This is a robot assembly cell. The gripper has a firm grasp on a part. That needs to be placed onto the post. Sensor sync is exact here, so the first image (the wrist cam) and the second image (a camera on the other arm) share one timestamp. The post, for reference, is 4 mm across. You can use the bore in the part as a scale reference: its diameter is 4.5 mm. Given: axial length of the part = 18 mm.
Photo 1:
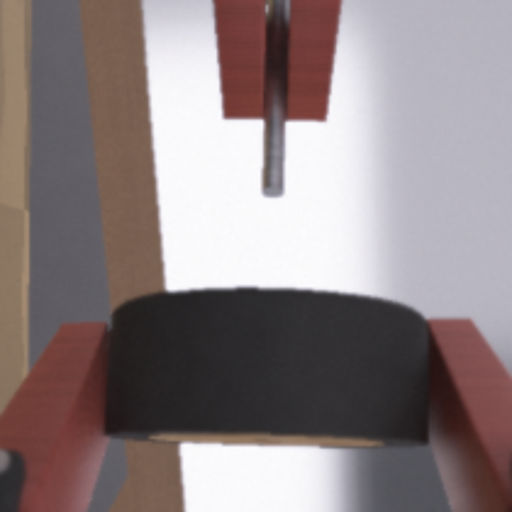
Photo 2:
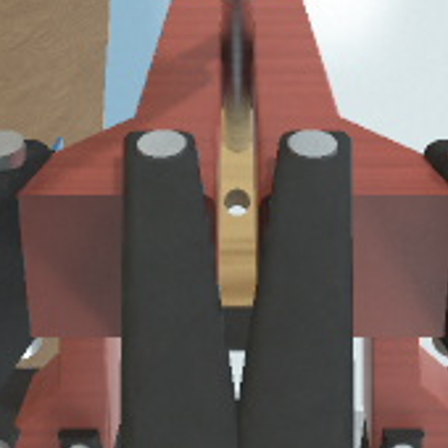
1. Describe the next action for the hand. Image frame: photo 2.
Swing the part's back end 9 degrees nearer to the camera, pivoting on its leading end. Move the part 2.1 mm further from the camera. Then slide it straight on.
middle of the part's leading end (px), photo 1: (269, 318)
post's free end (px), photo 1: (272, 193)
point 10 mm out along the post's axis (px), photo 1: (271, 249)
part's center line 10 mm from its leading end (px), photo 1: (267, 384)
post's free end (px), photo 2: (237, 140)
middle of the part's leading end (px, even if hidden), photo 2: (237, 202)
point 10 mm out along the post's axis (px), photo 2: (237, 164)
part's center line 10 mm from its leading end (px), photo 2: (237, 211)
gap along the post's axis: 22.2 mm
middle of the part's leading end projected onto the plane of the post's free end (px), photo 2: (237, 153)
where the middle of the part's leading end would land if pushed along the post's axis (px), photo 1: (272, 186)
